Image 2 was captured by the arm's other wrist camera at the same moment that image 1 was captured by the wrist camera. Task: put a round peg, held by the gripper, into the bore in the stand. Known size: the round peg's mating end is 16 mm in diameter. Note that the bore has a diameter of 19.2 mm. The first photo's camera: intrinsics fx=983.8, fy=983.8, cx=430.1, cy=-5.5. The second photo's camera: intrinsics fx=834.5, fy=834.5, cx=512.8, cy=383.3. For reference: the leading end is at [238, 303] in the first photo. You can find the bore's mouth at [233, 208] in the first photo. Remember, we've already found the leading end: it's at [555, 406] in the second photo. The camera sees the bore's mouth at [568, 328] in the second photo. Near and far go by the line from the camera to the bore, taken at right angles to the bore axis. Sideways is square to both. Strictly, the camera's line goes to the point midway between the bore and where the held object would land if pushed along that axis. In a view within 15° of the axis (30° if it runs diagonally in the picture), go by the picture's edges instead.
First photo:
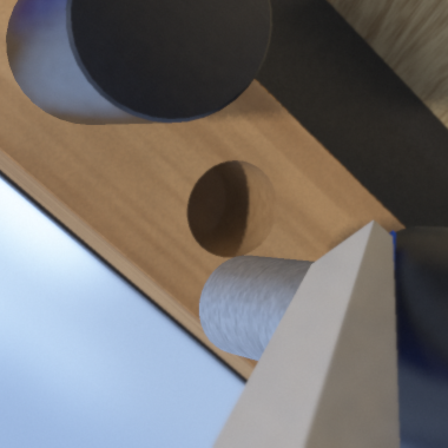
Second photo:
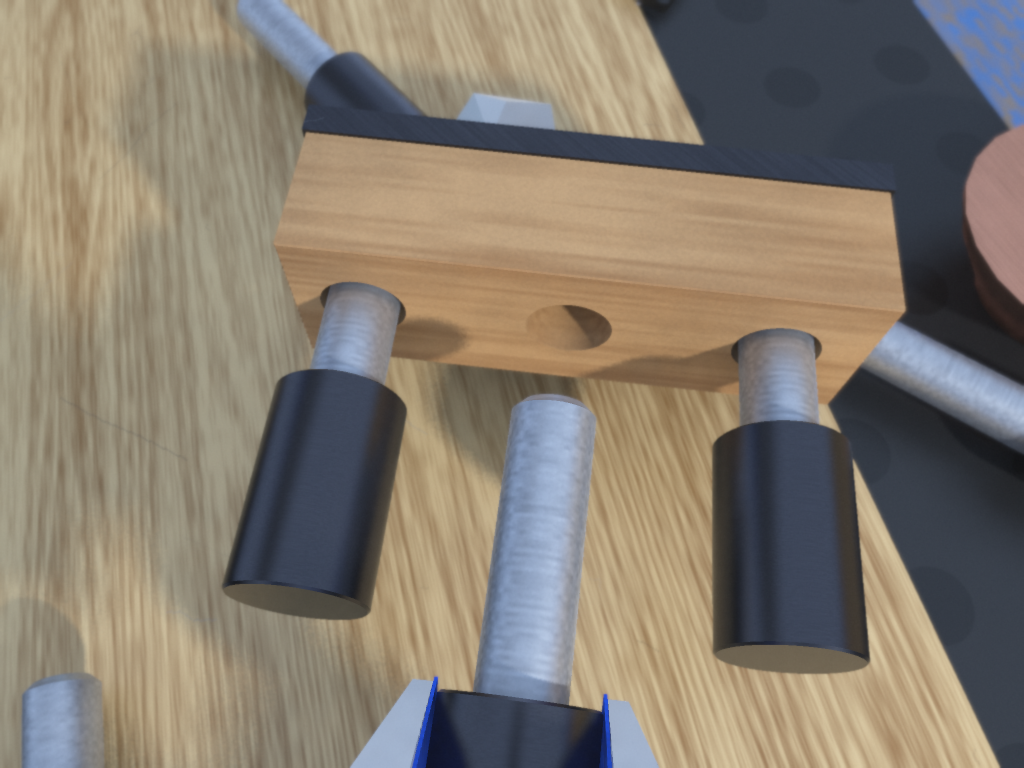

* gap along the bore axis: 28 mm
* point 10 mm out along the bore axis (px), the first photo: [252, 212]
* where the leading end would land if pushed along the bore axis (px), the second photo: [566, 285]
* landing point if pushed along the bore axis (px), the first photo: [185, 282]
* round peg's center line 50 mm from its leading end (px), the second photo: [522, 684]
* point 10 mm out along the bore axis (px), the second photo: [564, 368]
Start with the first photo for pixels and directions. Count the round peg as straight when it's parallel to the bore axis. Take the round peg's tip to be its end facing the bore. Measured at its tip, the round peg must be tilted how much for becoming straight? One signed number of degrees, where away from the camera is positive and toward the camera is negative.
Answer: +3°
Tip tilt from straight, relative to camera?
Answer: 3° toward the camera.
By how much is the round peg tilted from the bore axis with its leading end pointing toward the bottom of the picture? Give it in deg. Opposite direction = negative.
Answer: +4
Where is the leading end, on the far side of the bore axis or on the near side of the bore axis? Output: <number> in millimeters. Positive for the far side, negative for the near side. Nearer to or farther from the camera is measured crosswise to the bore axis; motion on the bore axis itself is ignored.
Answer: -5
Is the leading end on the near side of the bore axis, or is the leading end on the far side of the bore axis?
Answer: near side
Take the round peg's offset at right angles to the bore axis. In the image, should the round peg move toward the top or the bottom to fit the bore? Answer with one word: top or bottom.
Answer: top
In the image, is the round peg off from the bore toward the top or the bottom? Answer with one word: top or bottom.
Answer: bottom
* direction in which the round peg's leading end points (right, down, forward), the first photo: [-0.60, 0.16, 0.78]
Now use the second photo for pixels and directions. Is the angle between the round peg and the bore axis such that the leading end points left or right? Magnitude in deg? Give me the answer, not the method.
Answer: right, 1°
